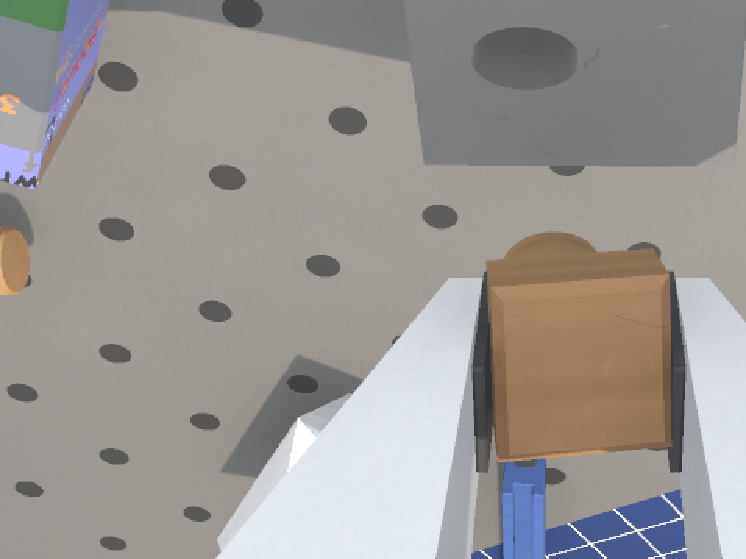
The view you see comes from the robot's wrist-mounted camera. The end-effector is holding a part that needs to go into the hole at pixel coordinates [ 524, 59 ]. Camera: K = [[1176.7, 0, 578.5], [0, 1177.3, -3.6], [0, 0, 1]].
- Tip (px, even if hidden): (550, 266)

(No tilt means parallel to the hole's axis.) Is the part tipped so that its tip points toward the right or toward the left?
Its tip points toward the left.

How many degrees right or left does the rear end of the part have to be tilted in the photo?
6° left.
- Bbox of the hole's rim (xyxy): [470, 27, 579, 89]
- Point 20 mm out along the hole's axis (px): (511, 196)
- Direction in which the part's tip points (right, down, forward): [-0.12, -0.08, 0.99]

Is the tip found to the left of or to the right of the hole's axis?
Right

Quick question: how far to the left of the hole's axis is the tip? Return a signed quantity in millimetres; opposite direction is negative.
-4.4
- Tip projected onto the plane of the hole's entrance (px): (554, 201)
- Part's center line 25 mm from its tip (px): (578, 352)

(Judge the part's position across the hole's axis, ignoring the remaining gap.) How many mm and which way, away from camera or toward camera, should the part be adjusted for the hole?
21.5 mm toward the camera.

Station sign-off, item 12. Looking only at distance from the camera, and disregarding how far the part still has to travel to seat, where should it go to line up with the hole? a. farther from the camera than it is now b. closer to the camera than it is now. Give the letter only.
b
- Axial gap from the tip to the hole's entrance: 9.8 mm

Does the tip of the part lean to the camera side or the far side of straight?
It leans to the far side, by 32°.

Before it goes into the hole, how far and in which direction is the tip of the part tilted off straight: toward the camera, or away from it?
32° away from the camera
